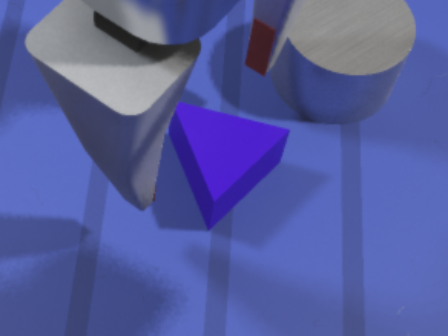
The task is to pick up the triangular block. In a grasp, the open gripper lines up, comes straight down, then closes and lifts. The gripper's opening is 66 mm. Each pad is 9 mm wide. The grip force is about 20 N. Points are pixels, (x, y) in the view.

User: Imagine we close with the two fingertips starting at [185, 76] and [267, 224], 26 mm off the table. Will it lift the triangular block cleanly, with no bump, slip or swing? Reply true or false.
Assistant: false
